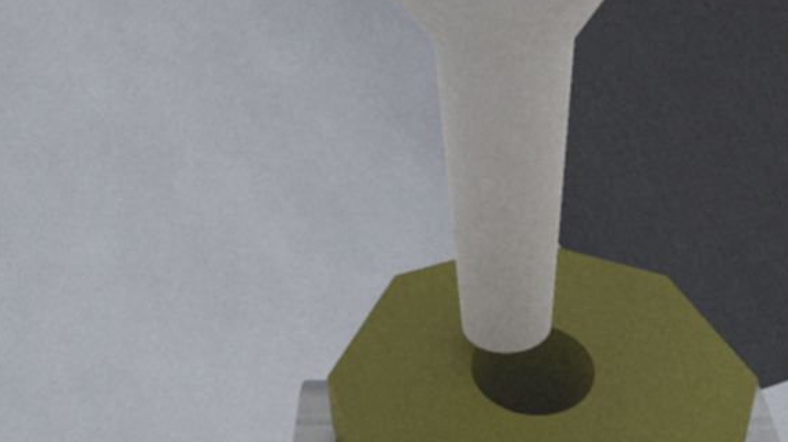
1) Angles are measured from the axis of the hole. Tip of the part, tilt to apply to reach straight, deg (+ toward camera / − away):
-6.2°
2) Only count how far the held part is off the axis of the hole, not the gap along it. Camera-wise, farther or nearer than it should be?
Farther
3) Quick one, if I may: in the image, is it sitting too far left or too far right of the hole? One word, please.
left
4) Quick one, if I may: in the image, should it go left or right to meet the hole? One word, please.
right
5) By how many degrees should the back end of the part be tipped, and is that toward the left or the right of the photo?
4.8°, toward the right.
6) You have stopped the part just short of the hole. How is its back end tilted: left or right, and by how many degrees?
Left, 4.8°
